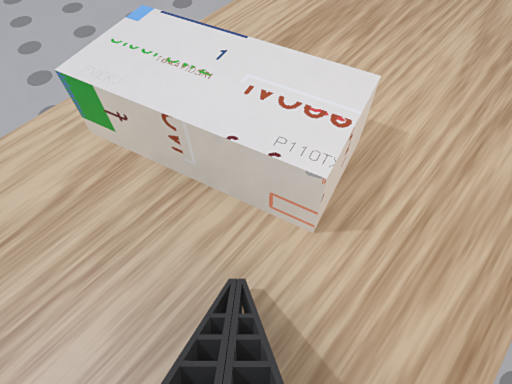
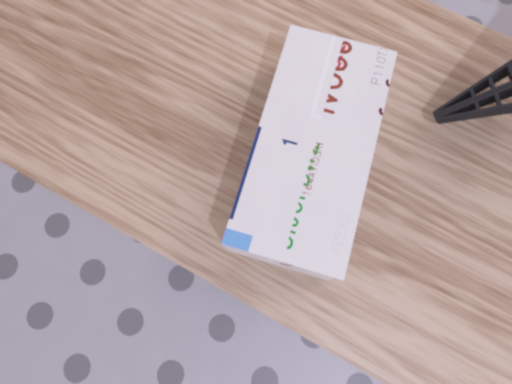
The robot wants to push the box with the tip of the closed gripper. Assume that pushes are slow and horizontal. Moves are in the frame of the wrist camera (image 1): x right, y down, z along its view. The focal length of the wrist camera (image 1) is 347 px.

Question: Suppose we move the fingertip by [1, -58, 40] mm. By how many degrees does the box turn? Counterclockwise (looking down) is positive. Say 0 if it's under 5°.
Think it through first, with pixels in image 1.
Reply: The push goes from [237, 289] to [245, 130].
In image 1, it goes mostly up.
The center of mass is at [219, 107]. Projected to the push's height, it's at [221, 125].
The push's line passes right of the center of mass.
Pushing up, right of the center of mass, turns it counterclockwise.
Answer: 21

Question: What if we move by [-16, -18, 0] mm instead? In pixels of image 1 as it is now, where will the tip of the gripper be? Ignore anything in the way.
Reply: [188, 235]
